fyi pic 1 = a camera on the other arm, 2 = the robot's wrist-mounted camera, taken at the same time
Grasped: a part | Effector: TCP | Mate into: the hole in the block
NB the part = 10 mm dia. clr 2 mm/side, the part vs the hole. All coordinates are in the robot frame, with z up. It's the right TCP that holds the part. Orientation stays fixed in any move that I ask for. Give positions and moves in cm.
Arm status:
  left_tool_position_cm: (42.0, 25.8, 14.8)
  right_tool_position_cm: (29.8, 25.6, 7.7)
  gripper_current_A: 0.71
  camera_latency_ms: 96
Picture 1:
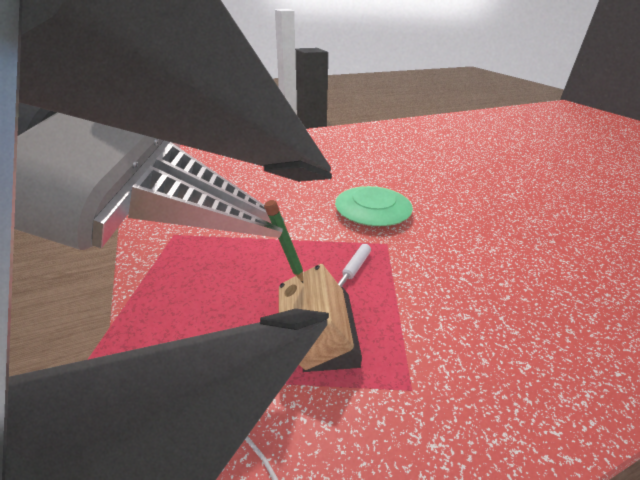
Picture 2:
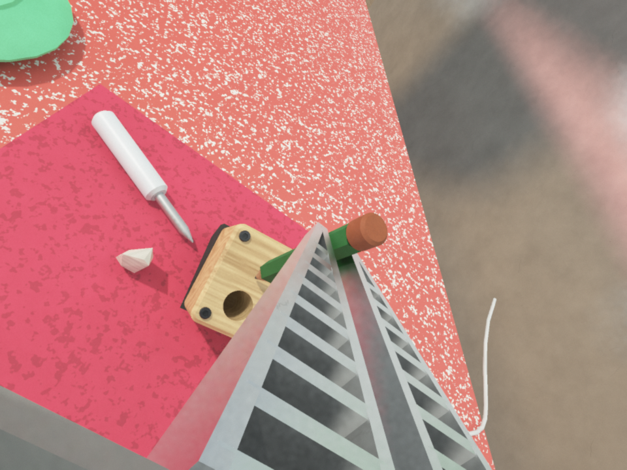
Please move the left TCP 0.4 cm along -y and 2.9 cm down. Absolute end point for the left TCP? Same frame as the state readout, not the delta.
(42.0, 25.4, 11.9)
